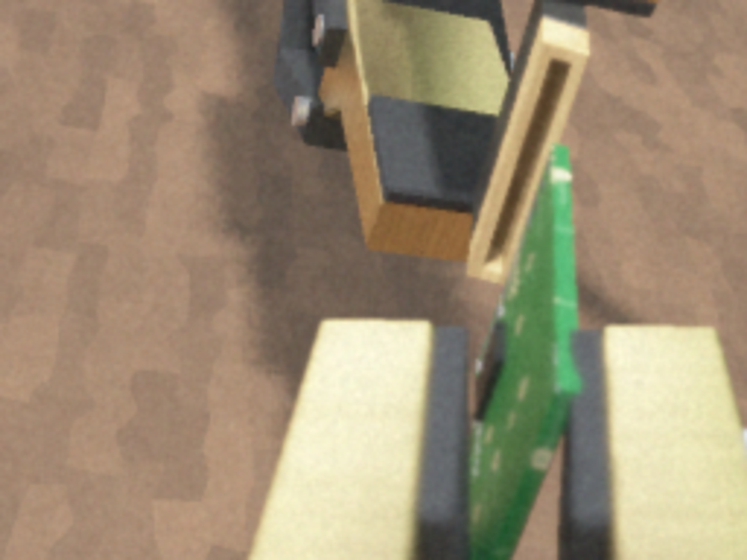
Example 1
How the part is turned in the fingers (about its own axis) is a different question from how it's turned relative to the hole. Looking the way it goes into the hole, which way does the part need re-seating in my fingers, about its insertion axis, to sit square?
Counterclockwise
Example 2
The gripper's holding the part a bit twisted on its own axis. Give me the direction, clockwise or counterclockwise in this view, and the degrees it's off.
Clockwise, 15.8°
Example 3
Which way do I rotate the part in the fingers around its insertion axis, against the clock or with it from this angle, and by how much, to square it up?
Against the clock, 15.8°
